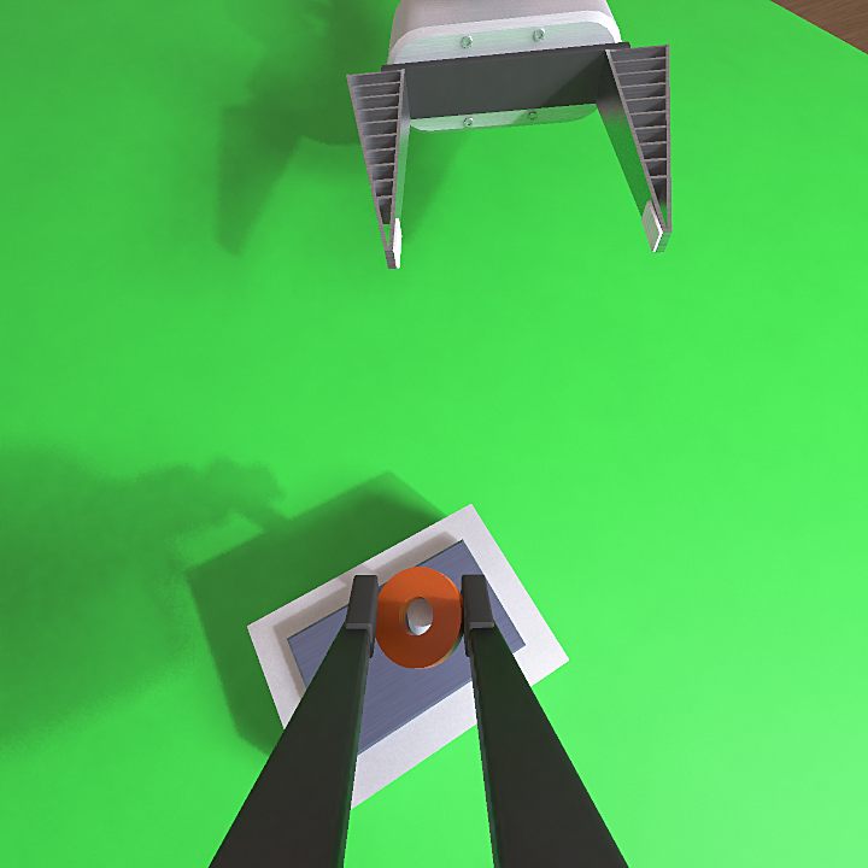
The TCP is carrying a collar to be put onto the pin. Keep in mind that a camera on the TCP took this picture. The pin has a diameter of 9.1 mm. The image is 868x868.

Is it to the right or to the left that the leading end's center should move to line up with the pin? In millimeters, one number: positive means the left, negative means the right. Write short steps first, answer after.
Leading end at (422, 617), pin at (422, 609)
Gap along the axis ≈ 4.7 mm
Pushed straight on, it lands at (421, 619)
Its miss has a component of 0.5 px to the left
Scale that way ≈ 3.53 px/mm
Offset = 0.5 / 3.53 = 0.1 mm
=> -0.1

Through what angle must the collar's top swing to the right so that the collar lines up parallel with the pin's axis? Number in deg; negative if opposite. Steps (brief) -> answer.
Leading end at (422, 617)
10 mm back along its center line: (407, 613)
If it were straight, that would be at (422, 612)
The difference has a component of 14.5 px to the left
At about 3.92 px/mm, that's 14.5 / 3.92 = 3.7 mm
Its top leans asin(3.7 / 10) = 22° that way, so its leading end points to the right
=> 22

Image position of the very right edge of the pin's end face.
(438, 609)

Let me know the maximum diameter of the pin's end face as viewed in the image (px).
34 px

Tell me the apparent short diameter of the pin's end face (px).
32 px

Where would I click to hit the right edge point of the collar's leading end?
(466, 615)

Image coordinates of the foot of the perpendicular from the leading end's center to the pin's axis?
(422, 607)
